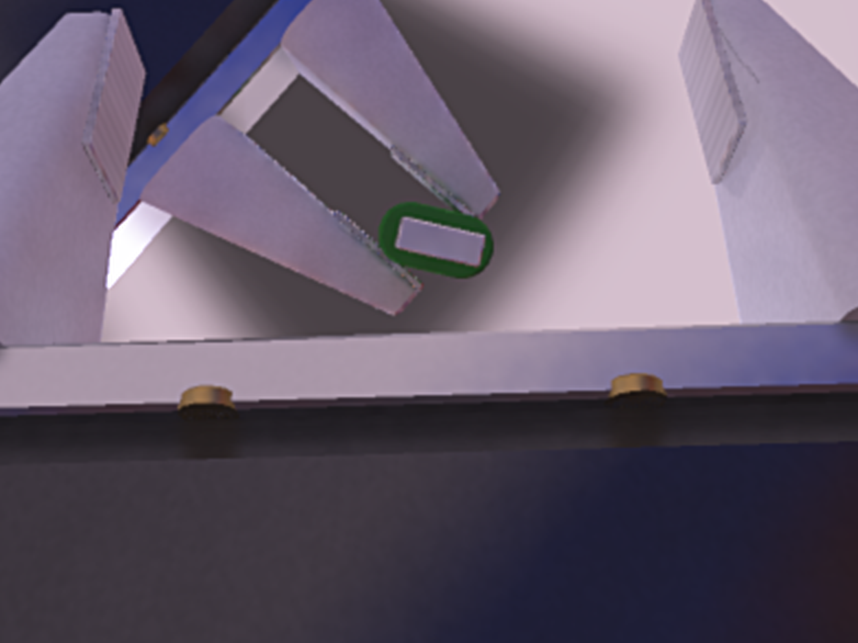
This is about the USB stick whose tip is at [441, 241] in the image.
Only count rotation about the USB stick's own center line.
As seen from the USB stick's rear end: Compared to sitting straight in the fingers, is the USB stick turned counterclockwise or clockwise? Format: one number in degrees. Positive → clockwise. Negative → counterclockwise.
28
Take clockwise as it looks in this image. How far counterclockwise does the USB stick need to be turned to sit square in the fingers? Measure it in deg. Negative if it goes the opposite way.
-28
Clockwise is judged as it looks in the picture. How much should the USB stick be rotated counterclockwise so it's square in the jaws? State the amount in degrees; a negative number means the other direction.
-28
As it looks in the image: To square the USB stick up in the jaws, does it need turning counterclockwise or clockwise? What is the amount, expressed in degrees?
clockwise, 28°
